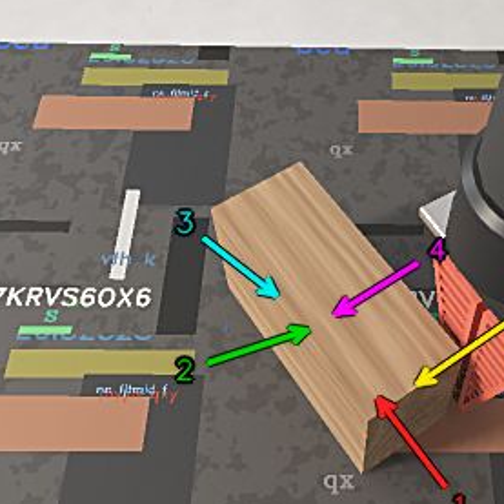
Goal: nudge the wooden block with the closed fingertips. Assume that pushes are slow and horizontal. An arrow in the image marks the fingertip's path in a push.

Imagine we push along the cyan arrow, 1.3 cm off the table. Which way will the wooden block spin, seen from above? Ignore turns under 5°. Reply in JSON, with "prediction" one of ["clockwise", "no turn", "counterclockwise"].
{"prediction": "no turn"}
